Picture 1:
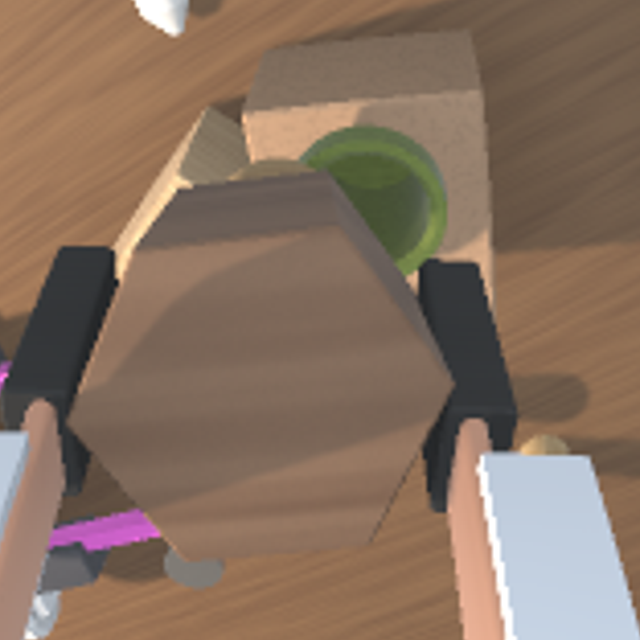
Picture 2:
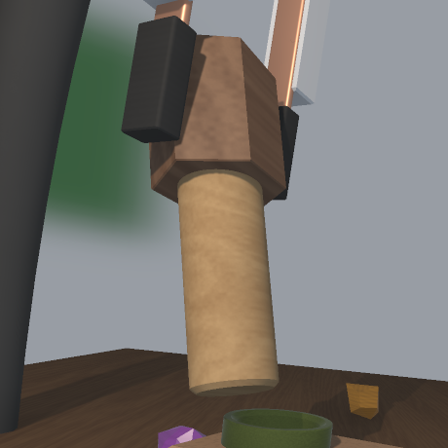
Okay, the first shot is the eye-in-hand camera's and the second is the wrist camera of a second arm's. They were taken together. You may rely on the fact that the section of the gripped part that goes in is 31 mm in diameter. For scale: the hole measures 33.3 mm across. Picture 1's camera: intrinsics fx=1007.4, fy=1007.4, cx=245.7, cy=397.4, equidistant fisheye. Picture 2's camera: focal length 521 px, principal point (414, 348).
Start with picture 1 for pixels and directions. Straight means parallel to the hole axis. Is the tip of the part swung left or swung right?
It's swung left.

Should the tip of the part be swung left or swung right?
It should be swung right.

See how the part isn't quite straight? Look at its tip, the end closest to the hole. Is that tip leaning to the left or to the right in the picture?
Left

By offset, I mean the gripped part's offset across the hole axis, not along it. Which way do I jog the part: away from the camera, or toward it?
away

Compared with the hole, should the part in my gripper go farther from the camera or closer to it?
It should go farther from the camera.

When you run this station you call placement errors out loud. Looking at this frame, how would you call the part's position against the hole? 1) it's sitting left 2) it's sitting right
1

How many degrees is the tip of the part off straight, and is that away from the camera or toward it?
18°, away from the camera

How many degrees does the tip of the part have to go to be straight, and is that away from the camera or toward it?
18°, toward the camera
